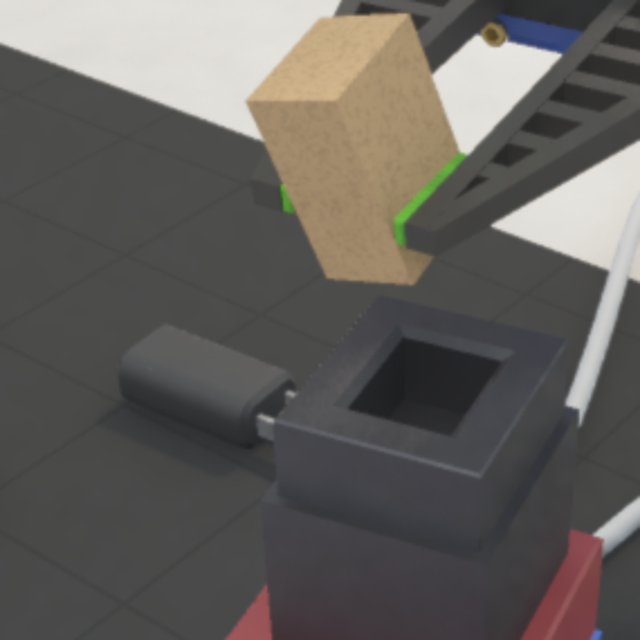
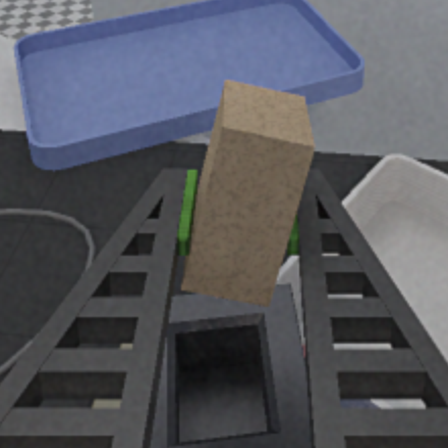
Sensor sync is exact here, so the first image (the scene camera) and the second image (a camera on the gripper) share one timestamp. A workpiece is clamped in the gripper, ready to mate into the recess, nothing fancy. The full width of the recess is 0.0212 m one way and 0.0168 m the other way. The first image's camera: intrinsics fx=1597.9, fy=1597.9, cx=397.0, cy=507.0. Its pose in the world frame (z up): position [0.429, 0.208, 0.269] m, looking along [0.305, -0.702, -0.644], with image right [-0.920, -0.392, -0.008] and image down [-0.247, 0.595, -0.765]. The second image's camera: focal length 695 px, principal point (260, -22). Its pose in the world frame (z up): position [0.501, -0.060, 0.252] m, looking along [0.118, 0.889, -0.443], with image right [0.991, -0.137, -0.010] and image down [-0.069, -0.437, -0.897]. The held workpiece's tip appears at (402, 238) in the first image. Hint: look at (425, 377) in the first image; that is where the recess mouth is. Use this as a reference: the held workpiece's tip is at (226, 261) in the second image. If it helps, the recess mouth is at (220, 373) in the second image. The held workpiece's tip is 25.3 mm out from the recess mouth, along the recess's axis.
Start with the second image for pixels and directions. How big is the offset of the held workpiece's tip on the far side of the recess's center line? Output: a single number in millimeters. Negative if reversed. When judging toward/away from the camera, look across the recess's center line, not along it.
3

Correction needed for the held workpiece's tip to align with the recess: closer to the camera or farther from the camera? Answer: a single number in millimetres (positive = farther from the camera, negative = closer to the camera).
-3

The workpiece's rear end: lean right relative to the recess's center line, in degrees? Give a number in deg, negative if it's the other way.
16

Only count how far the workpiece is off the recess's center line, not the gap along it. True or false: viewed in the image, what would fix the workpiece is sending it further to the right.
False

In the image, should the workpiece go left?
Yes

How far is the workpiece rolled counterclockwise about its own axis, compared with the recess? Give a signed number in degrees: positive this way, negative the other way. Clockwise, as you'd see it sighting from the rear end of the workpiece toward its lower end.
-7

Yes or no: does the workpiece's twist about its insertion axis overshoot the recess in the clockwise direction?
Yes

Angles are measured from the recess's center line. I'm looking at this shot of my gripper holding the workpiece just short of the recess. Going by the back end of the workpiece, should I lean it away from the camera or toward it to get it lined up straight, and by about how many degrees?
Toward the camera, 12°

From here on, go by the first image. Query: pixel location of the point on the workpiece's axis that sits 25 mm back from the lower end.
(339, 85)

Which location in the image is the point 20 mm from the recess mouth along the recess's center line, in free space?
(426, 263)

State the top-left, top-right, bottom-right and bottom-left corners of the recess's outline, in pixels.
(403, 329), (503, 353), (450, 430), (345, 402)

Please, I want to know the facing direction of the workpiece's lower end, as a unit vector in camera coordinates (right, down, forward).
[0.33, 0.68, 0.65]

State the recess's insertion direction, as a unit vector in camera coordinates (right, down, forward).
[0.01, 0.77, 0.64]

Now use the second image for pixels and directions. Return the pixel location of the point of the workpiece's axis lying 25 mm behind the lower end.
(260, 133)

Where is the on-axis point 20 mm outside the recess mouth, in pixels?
(215, 299)

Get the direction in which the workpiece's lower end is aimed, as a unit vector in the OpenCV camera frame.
[-0.24, 0.94, 0.22]

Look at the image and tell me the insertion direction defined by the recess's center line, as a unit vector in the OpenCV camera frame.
[0.01, 0.90, 0.44]

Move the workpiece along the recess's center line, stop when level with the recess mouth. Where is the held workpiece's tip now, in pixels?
(230, 356)

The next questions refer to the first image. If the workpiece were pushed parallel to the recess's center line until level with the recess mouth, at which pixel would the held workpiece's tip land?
(403, 385)

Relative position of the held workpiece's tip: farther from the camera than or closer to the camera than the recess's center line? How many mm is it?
closer, 2 mm

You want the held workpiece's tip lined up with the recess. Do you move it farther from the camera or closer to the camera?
farther
